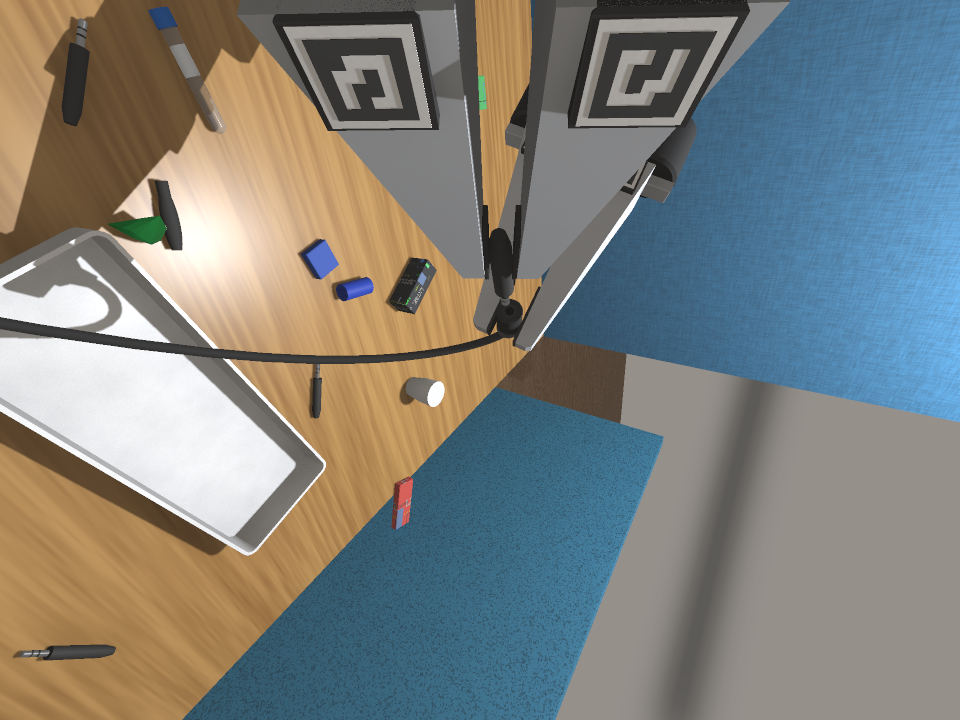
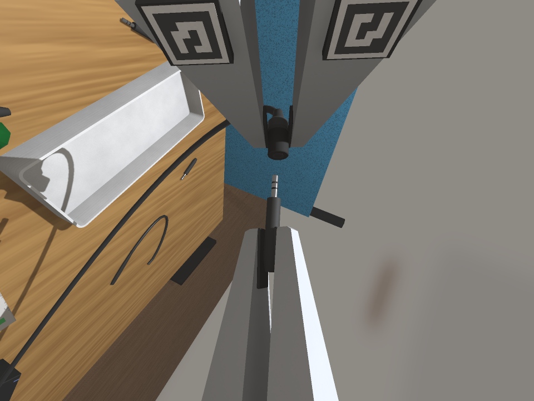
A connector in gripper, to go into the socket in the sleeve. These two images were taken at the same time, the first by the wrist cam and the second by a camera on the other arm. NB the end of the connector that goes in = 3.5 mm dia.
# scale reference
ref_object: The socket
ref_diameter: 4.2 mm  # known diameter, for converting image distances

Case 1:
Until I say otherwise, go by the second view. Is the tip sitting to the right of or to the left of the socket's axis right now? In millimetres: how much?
1.7 mm left

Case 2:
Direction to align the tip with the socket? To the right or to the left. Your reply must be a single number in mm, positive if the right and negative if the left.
1.7

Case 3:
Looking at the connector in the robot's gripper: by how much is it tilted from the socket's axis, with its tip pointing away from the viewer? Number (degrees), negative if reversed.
-1.1

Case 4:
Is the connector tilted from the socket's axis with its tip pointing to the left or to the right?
right

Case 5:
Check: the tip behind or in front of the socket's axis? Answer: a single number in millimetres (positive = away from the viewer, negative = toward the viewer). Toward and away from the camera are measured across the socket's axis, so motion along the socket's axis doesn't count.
1.3

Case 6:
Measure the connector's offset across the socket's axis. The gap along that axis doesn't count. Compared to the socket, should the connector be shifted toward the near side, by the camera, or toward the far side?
Toward the near side, 1.3 mm.

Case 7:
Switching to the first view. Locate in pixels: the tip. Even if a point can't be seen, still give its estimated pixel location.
(505, 302)

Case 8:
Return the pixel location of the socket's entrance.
(509, 311)

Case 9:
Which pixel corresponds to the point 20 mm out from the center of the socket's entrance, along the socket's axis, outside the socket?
(511, 293)

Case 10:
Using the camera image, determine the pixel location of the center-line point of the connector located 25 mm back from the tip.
(502, 276)

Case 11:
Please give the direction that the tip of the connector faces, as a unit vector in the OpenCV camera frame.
[0.10, 0.25, 0.96]

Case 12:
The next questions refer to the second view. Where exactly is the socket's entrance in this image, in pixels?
(278, 155)

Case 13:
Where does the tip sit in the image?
(275, 175)

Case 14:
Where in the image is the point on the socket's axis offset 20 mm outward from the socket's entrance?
(278, 188)

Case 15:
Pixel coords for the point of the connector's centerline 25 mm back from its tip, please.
(272, 218)

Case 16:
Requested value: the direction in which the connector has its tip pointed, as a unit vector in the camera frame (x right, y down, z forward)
[0.06, -0.97, 0.25]

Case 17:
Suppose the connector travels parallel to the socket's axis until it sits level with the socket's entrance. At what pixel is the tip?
(275, 156)

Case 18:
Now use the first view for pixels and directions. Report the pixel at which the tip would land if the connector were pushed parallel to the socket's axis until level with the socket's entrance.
(505, 312)

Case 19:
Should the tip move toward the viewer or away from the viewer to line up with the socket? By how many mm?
0.6 mm away
